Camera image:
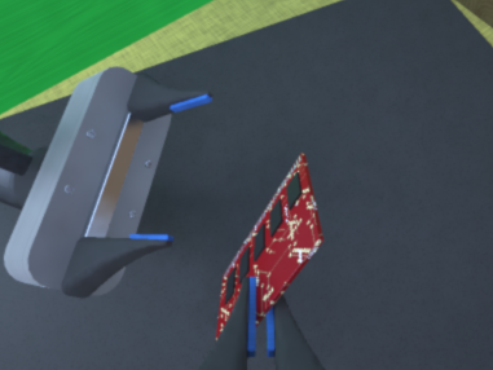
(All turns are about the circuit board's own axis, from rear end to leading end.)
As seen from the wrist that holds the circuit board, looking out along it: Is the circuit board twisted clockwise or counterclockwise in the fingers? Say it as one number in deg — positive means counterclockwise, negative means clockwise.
-27.1
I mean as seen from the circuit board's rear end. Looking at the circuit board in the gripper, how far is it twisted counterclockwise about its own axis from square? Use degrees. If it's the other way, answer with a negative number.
-27.1
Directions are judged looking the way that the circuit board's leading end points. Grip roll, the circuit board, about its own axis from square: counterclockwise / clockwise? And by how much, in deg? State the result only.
27.1° clockwise
